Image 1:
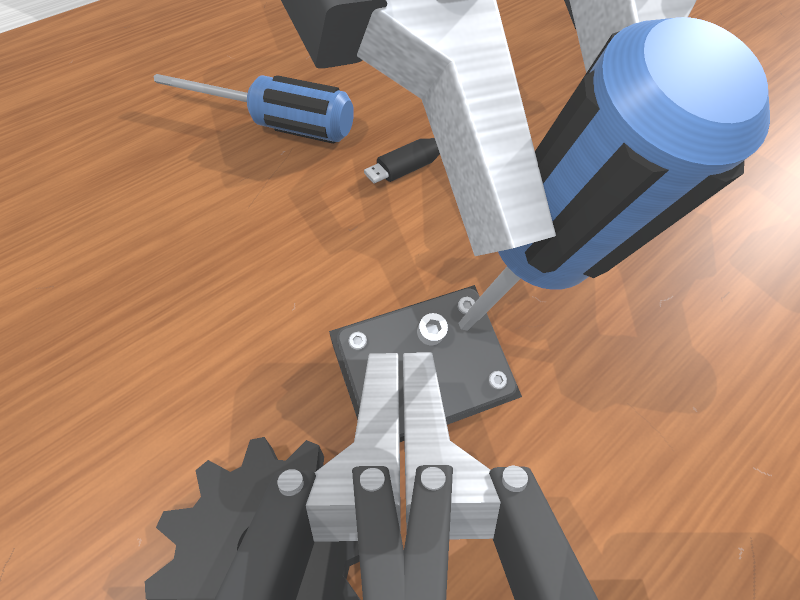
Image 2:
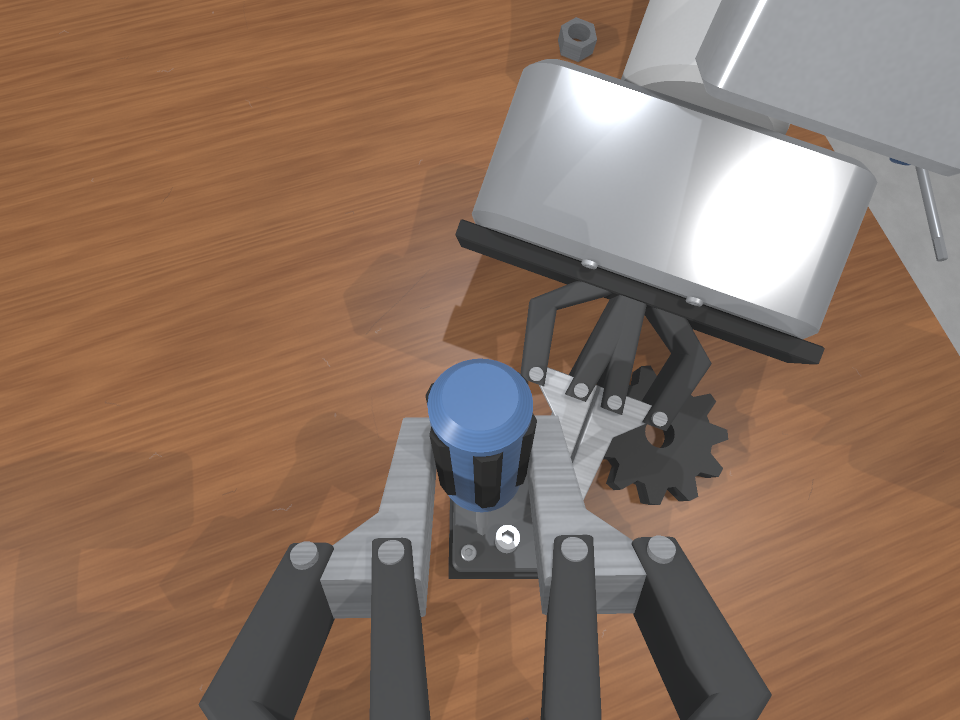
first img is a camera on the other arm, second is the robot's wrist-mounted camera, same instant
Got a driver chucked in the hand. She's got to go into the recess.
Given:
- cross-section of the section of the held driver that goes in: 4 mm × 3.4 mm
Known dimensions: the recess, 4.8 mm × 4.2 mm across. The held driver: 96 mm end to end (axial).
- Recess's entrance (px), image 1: [433, 326]
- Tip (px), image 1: [464, 324]
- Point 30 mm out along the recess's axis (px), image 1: [453, 292]
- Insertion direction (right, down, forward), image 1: [-0.09, 0.32, 0.94]
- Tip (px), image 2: [482, 529]
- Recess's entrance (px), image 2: [508, 537]
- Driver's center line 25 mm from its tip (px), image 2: [482, 507]
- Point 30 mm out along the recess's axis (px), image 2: [518, 511]
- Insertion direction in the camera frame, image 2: [-0.06, 0.54, 0.84]
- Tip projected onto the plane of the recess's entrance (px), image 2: [482, 530]
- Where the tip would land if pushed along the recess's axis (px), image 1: [464, 324]
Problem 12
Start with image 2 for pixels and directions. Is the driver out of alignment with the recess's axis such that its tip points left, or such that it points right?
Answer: Right
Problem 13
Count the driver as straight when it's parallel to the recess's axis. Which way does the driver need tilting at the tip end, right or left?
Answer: Left
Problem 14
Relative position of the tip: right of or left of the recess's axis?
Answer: Left
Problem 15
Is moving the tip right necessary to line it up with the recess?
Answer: Yes
